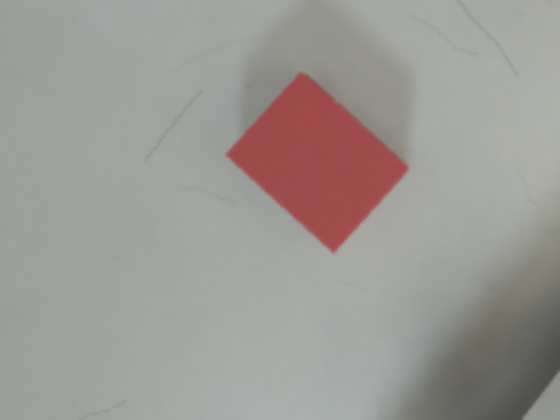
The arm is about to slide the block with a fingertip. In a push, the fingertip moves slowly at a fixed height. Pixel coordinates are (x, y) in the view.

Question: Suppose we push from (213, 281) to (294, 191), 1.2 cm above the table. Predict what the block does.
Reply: It slides along with almost no turn.
